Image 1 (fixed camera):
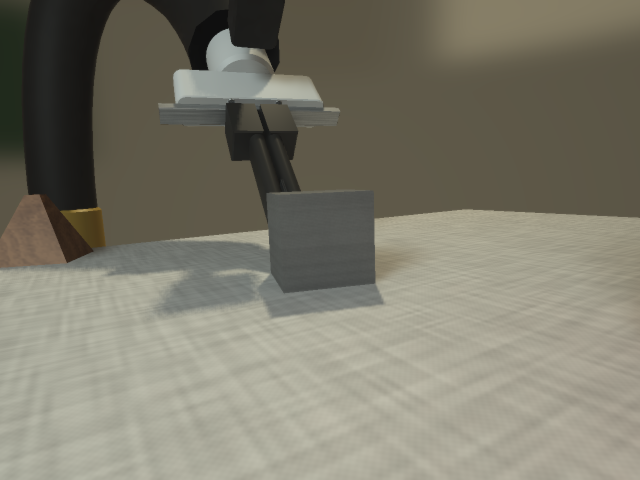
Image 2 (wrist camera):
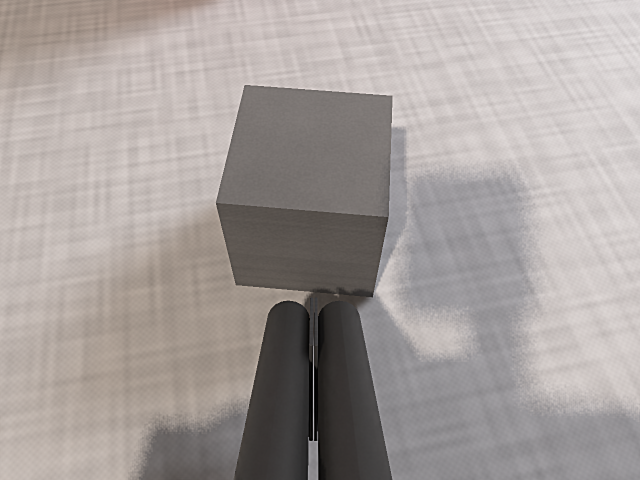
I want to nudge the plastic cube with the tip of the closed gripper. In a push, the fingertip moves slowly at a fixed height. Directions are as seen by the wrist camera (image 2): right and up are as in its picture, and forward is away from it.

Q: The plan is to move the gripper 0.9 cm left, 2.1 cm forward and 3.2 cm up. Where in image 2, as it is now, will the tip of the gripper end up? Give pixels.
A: (280, 207)

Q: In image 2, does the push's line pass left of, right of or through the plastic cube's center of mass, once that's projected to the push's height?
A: Left of it

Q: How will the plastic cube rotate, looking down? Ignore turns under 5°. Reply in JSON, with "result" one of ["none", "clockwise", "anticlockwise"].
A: {"result": "clockwise"}
